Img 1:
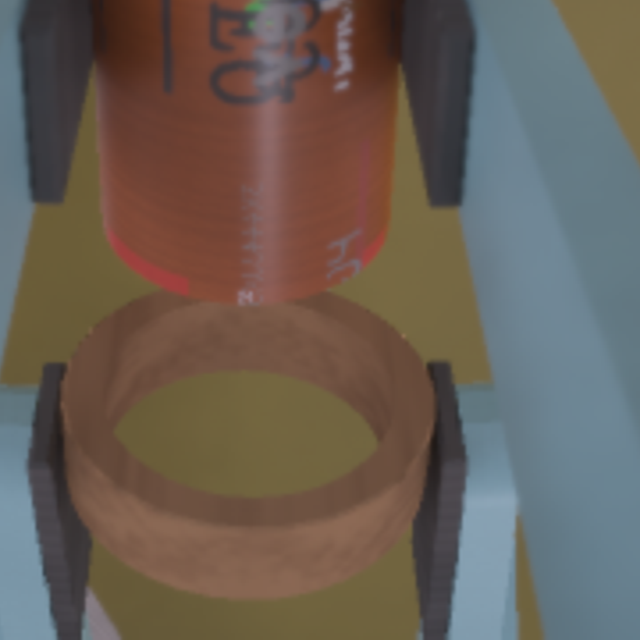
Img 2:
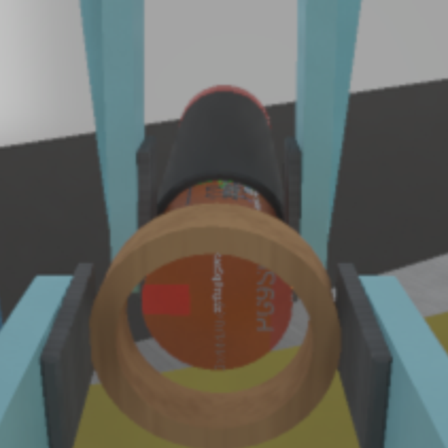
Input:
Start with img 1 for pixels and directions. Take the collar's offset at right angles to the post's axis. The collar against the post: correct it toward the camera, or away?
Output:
away
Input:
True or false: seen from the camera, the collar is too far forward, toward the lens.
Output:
True
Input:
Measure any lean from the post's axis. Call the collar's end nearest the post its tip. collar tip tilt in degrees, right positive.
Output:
2
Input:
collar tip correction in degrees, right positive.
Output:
-2
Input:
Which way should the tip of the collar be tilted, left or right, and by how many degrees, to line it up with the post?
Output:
Left, 2 degrees
